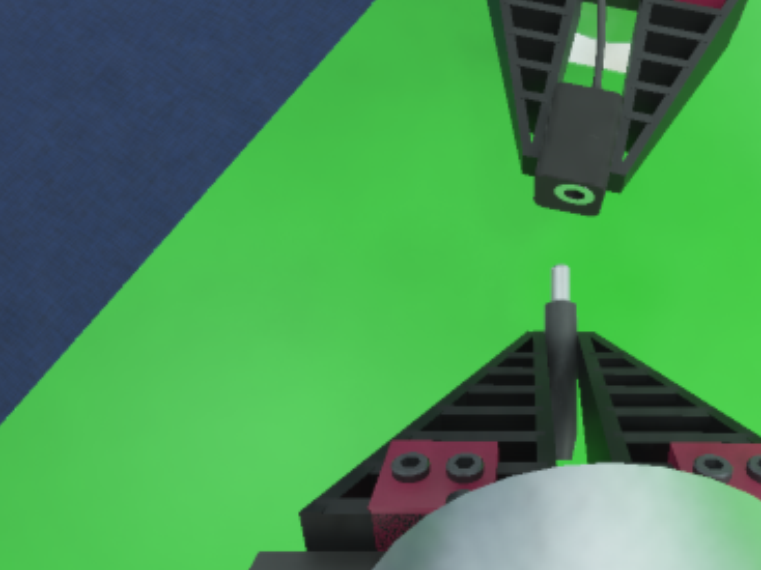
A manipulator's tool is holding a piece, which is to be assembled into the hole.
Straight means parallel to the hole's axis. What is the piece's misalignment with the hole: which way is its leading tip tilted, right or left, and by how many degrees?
Left, 11 degrees
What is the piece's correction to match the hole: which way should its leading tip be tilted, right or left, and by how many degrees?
Right, 11 degrees
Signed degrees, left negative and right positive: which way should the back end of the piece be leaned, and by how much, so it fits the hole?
-11°
